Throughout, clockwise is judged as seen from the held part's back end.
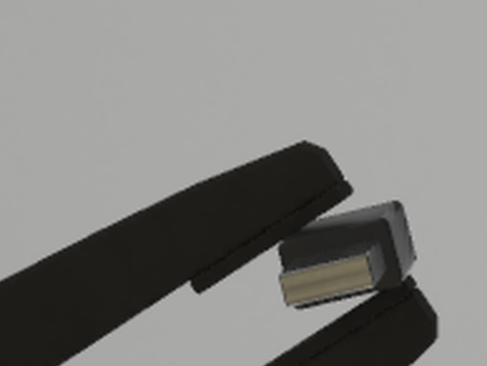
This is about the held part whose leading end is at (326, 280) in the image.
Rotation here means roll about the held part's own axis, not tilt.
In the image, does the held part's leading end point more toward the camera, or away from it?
toward
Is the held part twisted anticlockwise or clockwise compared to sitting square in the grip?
anticlockwise
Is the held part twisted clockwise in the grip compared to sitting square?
no
